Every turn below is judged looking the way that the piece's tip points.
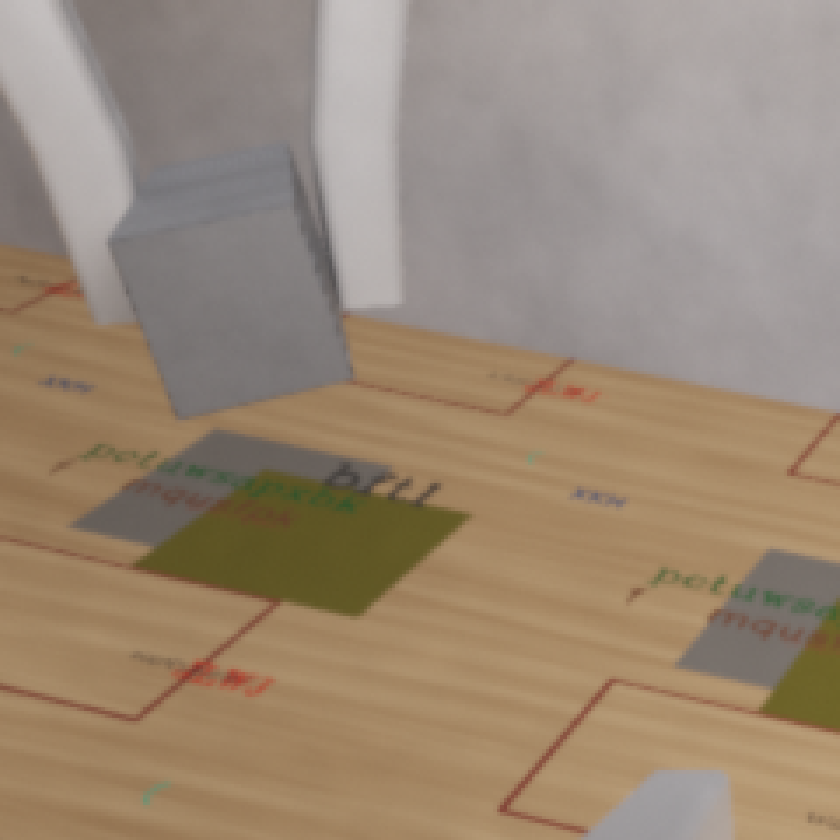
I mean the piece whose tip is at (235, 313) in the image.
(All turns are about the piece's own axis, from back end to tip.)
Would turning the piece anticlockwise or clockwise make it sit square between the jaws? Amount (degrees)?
Anticlockwise, 9 degrees
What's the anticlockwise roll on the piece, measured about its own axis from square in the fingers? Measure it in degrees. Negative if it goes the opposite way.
-9
